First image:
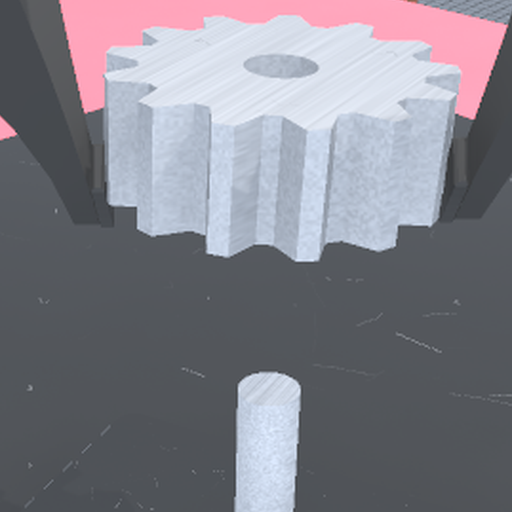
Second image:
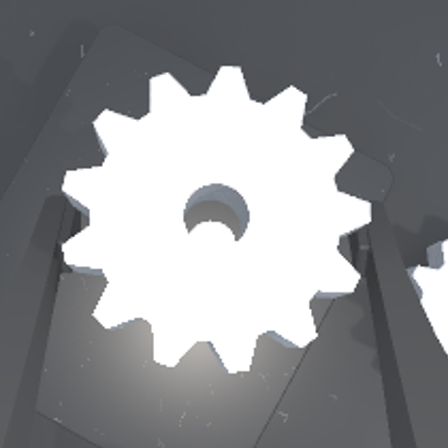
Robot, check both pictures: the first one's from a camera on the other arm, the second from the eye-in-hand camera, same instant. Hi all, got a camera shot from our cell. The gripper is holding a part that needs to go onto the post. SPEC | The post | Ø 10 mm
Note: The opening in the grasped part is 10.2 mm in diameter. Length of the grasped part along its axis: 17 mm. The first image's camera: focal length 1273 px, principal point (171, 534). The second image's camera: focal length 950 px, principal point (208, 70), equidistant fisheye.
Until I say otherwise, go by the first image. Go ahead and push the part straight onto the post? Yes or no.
No. Shift the part 0.6 mm right. Then guide it straight on.
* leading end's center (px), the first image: (272, 187)
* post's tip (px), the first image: (269, 388)
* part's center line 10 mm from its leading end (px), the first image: (277, 118)
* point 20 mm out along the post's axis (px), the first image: (273, 276)
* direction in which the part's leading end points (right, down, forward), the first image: [-0.02, 0.79, 0.61]
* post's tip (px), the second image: (211, 245)
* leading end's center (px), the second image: (211, 229)
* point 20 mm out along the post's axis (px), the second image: (213, 237)
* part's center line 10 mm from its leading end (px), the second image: (214, 221)
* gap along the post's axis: 34.0 mm
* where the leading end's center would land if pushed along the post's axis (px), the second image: (208, 244)
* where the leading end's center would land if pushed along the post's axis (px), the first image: (265, 388)
